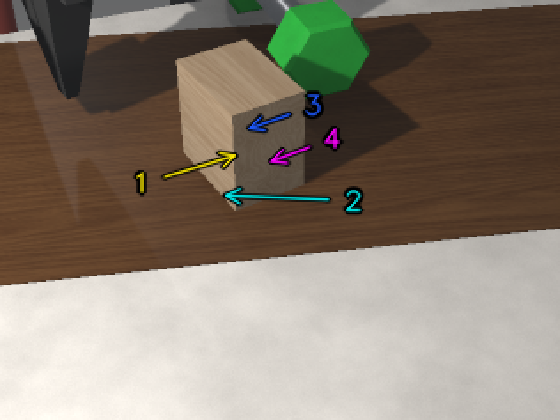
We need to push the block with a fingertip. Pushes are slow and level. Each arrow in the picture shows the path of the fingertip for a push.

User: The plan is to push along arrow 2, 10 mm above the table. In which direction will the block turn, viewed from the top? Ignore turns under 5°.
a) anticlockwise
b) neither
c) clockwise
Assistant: c
